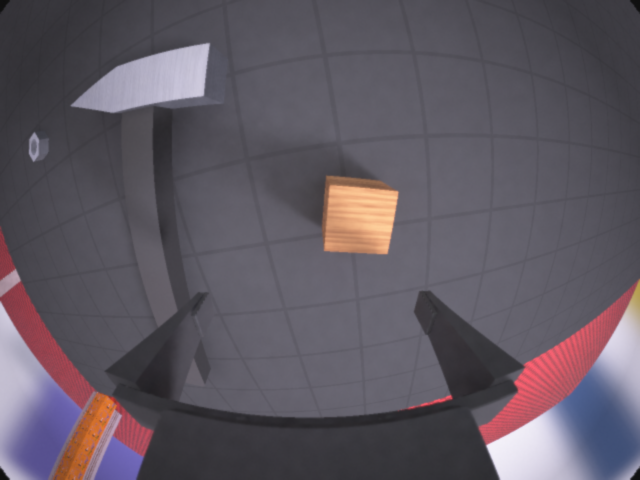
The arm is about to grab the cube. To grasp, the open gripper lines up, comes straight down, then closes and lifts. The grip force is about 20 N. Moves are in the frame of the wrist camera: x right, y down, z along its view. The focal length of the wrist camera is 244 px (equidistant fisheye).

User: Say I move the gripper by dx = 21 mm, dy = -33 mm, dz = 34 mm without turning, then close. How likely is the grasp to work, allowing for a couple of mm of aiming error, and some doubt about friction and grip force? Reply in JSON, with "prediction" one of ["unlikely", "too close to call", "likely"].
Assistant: {"prediction": "likely"}
